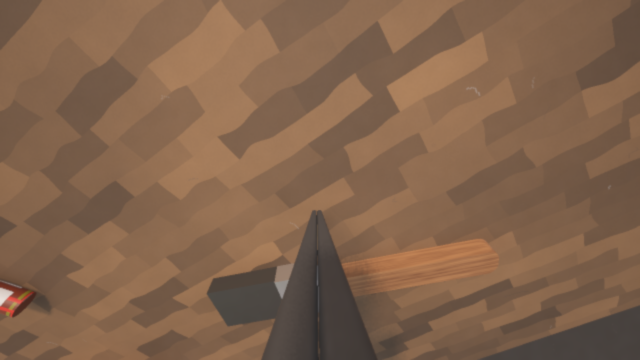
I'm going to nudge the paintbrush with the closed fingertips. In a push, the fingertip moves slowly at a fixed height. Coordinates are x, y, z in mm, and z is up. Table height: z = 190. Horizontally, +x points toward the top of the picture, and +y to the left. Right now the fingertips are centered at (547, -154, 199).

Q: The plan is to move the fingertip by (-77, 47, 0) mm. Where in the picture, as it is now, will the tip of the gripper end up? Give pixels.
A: (248, 310)

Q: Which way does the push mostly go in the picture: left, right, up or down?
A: down

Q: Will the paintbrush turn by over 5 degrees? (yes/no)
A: yes
